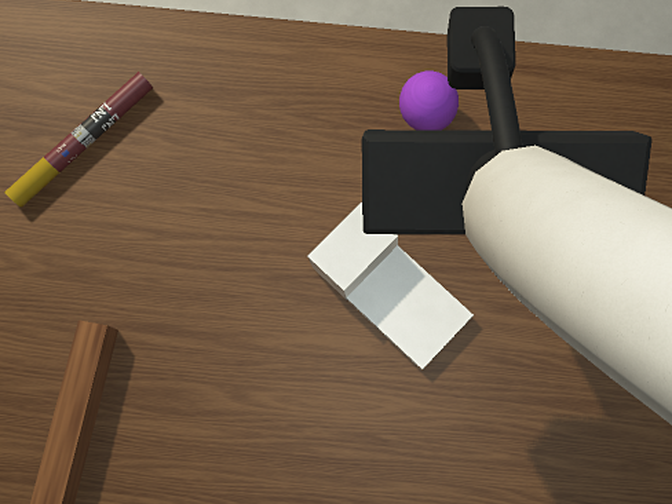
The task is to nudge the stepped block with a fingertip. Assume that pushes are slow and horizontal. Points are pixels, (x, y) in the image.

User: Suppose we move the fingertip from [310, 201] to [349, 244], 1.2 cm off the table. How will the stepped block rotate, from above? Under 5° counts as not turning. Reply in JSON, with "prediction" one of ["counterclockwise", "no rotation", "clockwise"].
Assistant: {"prediction": "no rotation"}
